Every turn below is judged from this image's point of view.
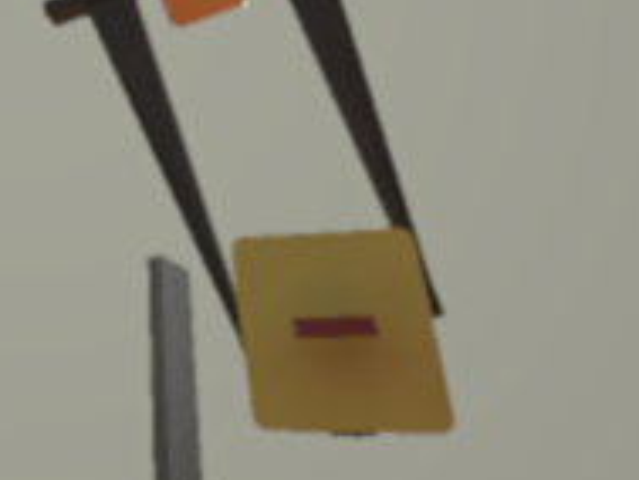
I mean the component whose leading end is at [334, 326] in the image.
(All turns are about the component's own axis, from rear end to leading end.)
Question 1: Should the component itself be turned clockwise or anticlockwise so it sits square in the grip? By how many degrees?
12° anticlockwise
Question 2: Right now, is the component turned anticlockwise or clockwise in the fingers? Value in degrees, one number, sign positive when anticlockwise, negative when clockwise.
-12
